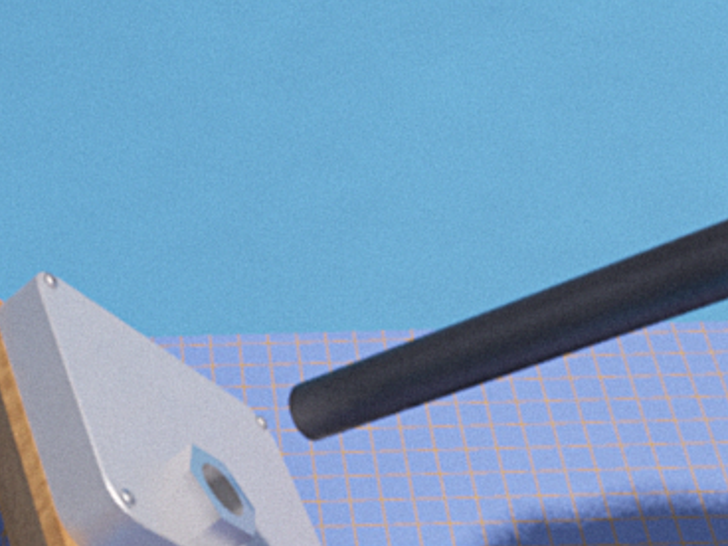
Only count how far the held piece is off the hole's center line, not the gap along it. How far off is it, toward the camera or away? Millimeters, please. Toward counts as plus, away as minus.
-5.5 mm
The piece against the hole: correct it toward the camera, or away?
toward the camera
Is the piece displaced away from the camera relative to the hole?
Yes
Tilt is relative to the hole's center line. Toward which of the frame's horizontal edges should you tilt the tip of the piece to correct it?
Toward the bottom edge
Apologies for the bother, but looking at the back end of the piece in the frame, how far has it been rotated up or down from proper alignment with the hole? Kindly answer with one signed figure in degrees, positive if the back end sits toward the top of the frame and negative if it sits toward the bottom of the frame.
-13°
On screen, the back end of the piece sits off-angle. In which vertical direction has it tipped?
Down
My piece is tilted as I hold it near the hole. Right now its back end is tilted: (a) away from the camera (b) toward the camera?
b
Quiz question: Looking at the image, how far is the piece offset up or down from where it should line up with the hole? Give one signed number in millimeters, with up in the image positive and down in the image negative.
+2.8 mm
